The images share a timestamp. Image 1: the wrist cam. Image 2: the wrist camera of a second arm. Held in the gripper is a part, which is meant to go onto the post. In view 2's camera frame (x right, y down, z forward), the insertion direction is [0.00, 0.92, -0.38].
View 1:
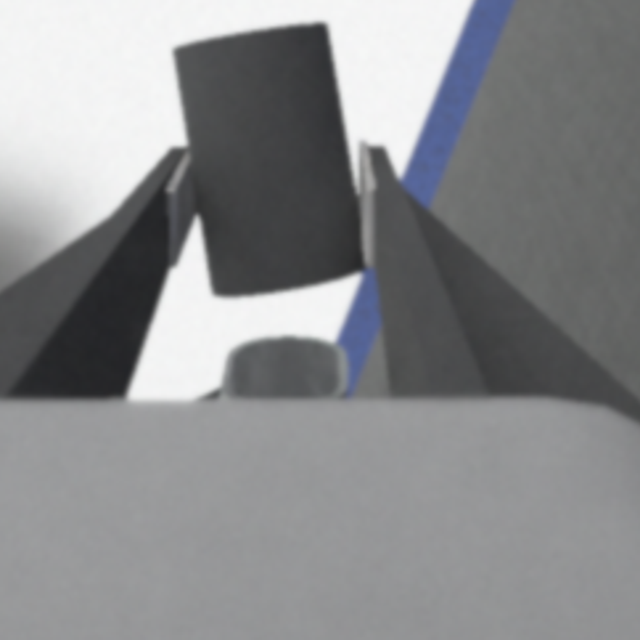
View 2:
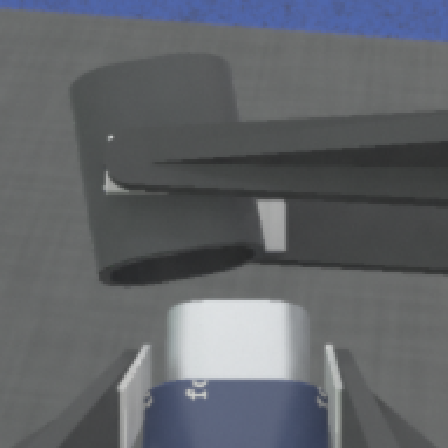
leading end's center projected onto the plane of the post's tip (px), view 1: (292, 340)

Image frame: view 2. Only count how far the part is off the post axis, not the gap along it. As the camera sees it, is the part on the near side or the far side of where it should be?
the far side

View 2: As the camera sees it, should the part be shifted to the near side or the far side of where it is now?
the near side
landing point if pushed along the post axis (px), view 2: (180, 318)

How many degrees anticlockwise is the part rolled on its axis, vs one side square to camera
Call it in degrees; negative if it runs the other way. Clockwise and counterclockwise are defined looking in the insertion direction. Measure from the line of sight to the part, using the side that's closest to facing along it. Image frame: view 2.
-2

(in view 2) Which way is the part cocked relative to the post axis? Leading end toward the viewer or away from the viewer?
away

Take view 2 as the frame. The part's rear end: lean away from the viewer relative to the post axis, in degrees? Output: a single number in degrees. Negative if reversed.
-9
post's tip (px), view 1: (285, 369)
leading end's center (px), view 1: (291, 275)
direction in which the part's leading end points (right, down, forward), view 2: [0.19, 0.96, -0.22]
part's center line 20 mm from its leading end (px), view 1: (268, 137)

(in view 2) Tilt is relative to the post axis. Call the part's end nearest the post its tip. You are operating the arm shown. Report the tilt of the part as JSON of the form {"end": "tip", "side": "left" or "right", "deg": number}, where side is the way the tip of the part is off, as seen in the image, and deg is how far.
{"end": "tip", "side": "right", "deg": 11}

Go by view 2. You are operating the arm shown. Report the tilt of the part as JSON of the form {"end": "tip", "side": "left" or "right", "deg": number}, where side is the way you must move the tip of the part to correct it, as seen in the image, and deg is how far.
{"end": "tip", "side": "left", "deg": 11}
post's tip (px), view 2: (238, 317)
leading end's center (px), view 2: (182, 265)
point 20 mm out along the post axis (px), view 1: (283, 225)
